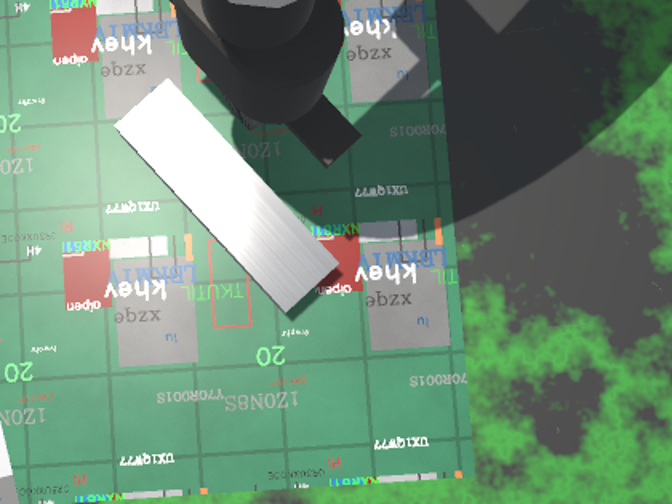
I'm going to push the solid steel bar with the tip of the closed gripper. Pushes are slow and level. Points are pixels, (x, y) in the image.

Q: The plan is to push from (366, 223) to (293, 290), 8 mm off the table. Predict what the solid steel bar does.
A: It slides, and turns clockwise by about 20° (seen from above).
